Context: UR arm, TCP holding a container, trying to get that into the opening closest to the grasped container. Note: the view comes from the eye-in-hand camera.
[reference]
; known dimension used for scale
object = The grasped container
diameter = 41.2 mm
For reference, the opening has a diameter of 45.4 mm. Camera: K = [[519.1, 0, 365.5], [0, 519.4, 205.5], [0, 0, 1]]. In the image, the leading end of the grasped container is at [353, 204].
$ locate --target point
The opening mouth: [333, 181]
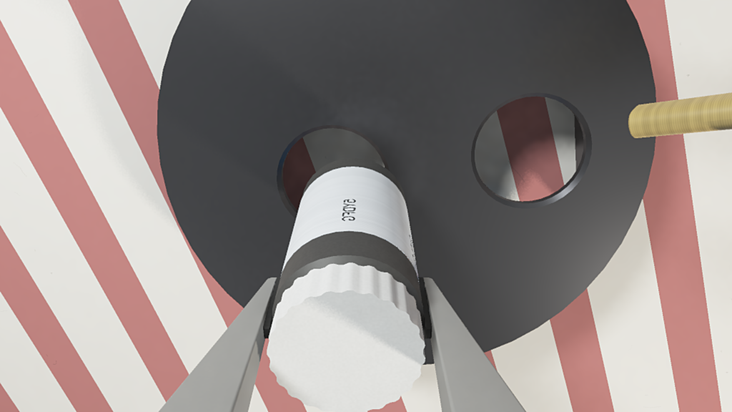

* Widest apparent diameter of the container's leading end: 93 px
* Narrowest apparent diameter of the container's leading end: 83 px
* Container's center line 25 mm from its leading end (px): [352, 234]
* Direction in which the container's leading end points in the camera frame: [0.00, -0.43, 0.90]
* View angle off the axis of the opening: 18 deg
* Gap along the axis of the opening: 15.8 mm
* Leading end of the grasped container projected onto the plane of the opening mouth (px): [356, 192]

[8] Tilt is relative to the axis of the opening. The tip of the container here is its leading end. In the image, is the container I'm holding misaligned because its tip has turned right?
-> No

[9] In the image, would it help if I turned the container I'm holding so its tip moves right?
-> Yes

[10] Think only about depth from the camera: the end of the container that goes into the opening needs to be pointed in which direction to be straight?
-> Away from the camera

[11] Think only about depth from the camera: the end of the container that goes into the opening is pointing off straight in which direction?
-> Toward the camera

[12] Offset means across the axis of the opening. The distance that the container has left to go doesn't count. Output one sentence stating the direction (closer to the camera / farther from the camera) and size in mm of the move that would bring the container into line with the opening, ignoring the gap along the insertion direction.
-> Move it 1.8 mm closer to the camera.

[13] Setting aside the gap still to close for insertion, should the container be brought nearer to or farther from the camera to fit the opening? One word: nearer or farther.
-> nearer
